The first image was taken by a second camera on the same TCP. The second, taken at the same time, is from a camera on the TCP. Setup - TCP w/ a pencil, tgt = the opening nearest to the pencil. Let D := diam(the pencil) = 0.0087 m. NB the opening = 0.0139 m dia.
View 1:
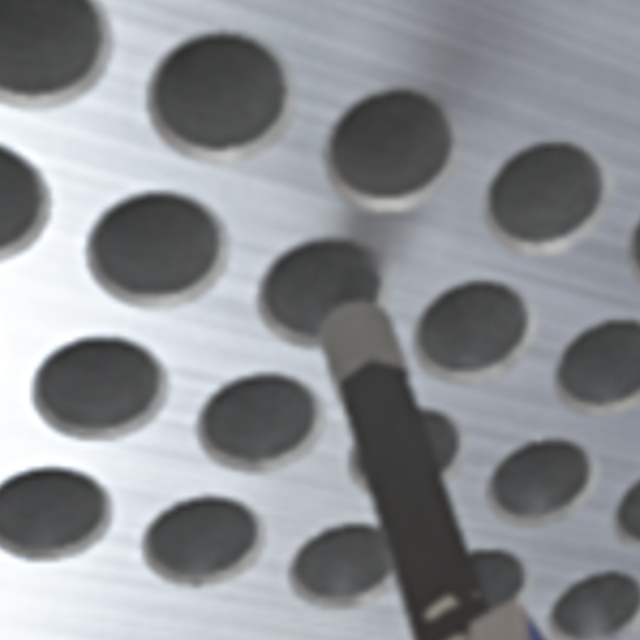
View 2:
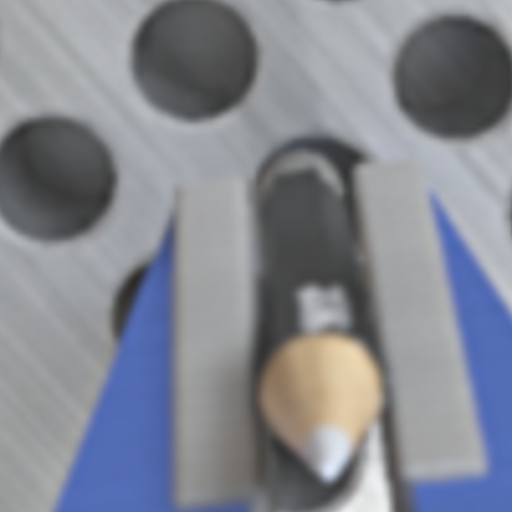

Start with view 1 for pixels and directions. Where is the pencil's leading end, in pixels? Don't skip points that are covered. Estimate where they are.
(354, 327)
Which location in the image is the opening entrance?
(324, 293)
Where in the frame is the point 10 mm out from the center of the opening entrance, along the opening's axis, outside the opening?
(340, 346)
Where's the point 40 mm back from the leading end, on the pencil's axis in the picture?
(431, 566)
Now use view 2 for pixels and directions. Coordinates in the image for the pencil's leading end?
(300, 191)
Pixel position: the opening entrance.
(315, 199)
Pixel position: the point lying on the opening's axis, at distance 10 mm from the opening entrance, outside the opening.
(317, 212)
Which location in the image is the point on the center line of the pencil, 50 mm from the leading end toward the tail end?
(308, 269)
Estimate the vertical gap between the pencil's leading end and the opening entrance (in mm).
5.9 mm
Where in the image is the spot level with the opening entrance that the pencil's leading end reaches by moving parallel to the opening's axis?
(299, 184)
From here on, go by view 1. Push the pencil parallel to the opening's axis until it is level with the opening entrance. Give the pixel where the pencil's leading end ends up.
(344, 296)
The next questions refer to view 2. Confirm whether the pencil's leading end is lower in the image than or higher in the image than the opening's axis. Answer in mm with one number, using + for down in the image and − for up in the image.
-1.7
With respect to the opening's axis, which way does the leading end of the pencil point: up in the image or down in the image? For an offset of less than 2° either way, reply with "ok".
ok
